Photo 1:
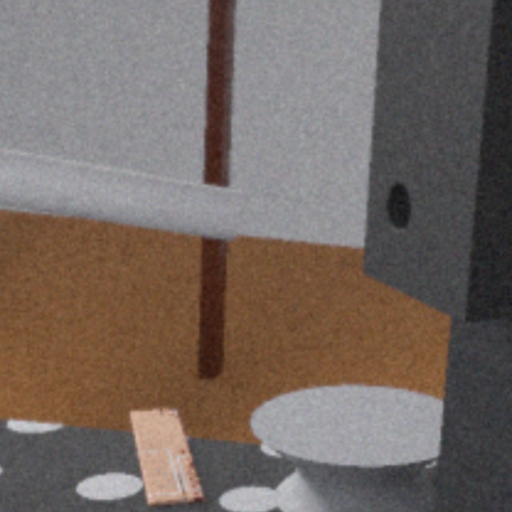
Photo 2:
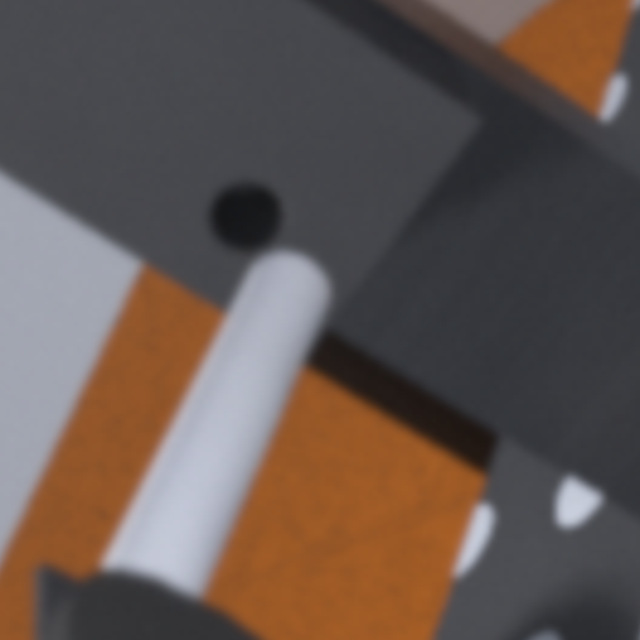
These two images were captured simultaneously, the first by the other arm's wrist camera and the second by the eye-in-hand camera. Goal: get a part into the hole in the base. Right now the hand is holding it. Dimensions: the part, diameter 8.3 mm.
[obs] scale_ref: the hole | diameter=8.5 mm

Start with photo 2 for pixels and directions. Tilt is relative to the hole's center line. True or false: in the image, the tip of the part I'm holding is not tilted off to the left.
True
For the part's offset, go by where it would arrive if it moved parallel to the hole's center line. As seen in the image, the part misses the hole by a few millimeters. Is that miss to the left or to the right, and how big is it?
To the right, 3.3 mm
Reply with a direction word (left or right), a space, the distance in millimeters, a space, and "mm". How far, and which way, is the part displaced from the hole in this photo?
right 3.3 mm
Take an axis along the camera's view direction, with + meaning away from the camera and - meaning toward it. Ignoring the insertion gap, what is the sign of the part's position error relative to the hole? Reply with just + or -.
-
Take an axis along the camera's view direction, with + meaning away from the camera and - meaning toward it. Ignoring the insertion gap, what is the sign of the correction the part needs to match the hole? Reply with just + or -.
+
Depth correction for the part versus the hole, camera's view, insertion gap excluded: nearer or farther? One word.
farther
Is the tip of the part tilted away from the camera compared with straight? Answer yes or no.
no
